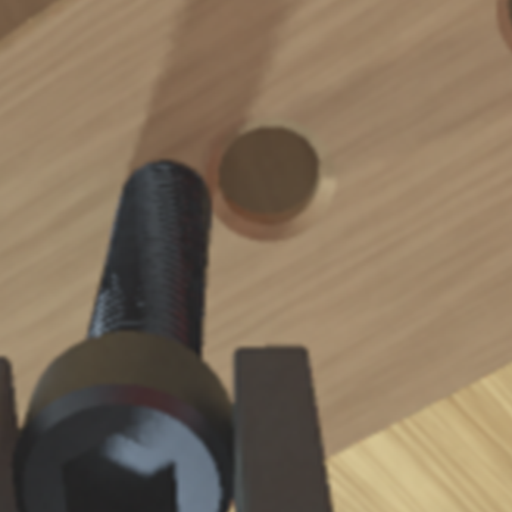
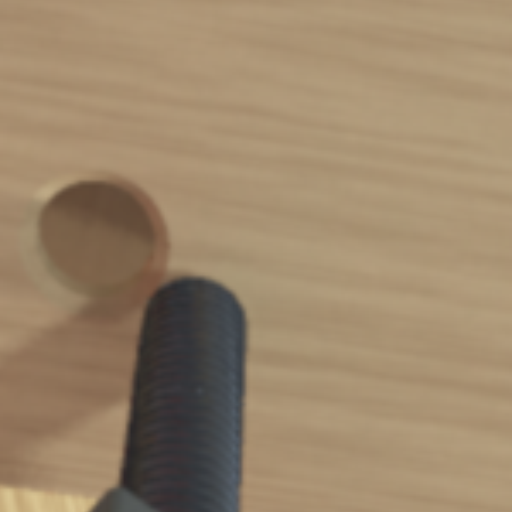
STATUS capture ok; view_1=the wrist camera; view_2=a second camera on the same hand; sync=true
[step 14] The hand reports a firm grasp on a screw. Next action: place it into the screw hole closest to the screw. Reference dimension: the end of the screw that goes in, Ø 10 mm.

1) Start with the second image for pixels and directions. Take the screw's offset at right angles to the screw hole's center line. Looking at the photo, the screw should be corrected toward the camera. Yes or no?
Yes

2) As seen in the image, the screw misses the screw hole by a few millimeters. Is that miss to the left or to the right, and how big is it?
To the right, 9.9 mm

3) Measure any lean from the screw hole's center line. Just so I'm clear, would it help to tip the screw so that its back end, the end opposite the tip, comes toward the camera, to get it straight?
Yes

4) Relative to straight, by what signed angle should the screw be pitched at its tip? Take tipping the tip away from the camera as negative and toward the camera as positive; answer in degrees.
-5°

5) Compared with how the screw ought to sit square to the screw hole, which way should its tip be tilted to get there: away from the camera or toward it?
Away from the camera
